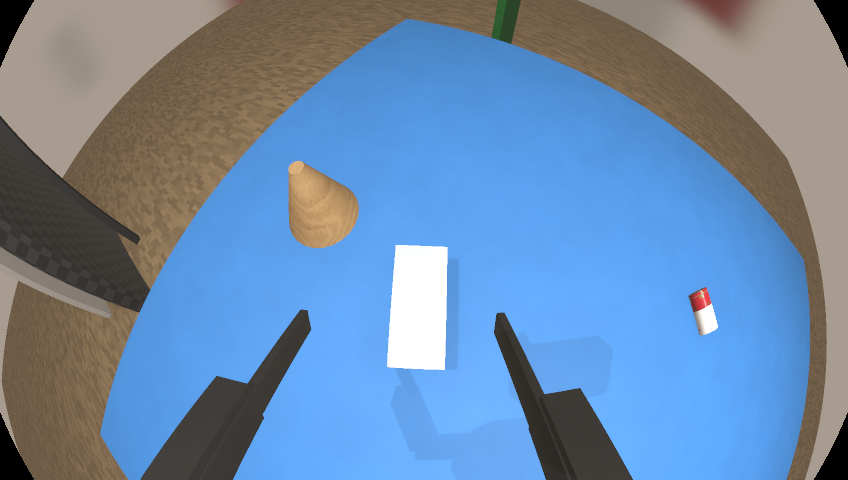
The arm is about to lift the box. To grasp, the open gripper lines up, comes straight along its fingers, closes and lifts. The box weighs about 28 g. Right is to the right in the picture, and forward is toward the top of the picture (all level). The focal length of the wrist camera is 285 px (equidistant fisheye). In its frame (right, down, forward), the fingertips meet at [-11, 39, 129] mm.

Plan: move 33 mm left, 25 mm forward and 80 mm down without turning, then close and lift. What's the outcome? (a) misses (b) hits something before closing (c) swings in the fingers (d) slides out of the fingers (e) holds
b
